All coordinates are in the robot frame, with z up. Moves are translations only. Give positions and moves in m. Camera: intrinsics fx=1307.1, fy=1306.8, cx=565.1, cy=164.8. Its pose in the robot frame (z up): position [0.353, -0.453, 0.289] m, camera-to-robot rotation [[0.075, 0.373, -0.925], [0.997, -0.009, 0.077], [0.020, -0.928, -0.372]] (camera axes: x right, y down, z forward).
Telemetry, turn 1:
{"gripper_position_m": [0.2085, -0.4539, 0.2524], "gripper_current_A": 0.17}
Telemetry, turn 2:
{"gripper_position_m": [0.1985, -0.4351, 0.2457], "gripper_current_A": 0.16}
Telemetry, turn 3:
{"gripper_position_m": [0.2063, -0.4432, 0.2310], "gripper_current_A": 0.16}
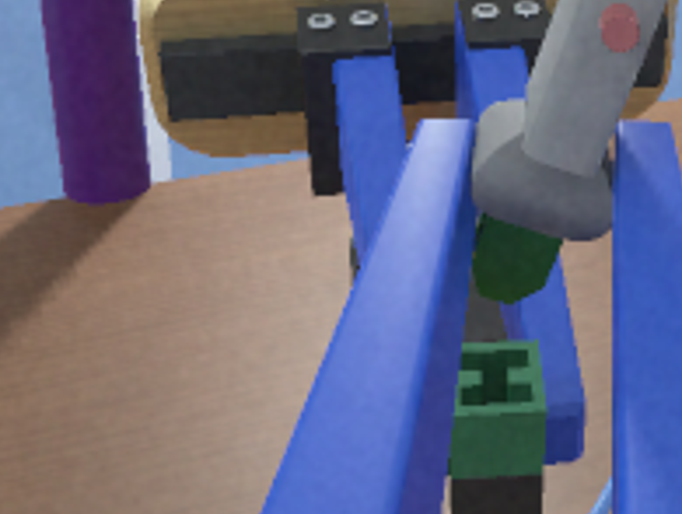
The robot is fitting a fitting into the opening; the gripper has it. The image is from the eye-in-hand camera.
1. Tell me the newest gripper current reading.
0.16 A
